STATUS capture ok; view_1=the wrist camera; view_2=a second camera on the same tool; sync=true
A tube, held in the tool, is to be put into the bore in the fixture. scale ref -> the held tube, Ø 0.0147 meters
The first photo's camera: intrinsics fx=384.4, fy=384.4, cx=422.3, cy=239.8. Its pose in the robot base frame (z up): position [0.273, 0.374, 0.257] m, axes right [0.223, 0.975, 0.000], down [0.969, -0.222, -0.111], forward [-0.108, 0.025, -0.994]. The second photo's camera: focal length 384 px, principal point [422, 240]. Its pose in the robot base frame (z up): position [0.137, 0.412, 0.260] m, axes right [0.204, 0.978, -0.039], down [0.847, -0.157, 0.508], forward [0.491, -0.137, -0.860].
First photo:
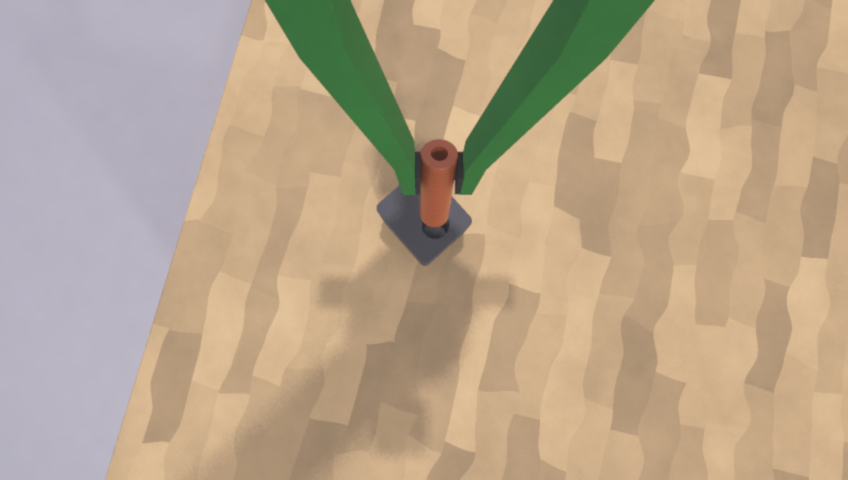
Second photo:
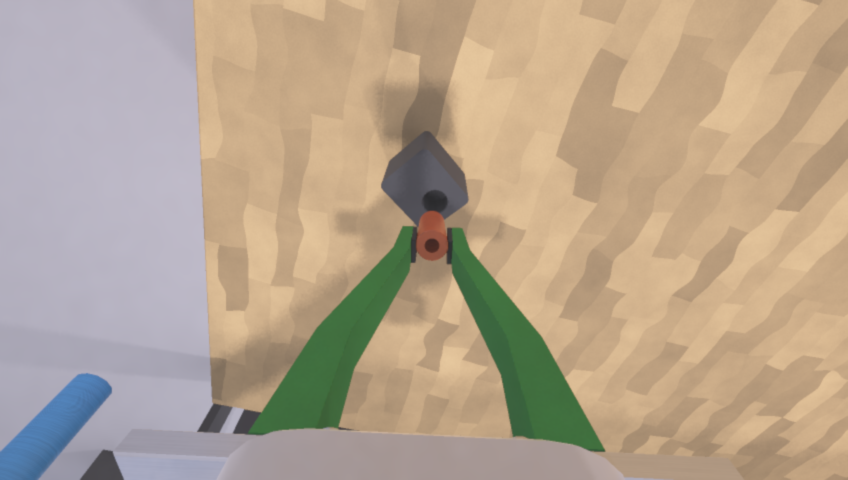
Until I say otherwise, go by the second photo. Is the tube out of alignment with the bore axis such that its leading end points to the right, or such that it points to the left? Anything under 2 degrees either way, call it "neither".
neither

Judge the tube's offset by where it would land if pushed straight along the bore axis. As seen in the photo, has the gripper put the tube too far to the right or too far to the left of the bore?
It has put it too far to the left.

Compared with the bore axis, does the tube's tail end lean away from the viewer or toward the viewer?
Toward
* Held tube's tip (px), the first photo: [434, 214]
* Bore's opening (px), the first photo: [435, 224]
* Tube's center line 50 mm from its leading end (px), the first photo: [439, 156]
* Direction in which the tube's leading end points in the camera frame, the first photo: [-0.01, 0.39, 0.92]
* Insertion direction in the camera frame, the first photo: [0.00, 0.11, 0.99]
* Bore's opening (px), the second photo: [434, 202]
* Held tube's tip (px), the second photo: [431, 223]
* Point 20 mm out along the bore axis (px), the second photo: [434, 215]
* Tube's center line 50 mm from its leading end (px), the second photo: [432, 244]
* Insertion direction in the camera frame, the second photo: [0.04, -0.51, 0.86]
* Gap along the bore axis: 31.2 mm
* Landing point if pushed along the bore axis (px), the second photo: [432, 201]
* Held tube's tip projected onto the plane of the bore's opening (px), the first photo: [432, 223]
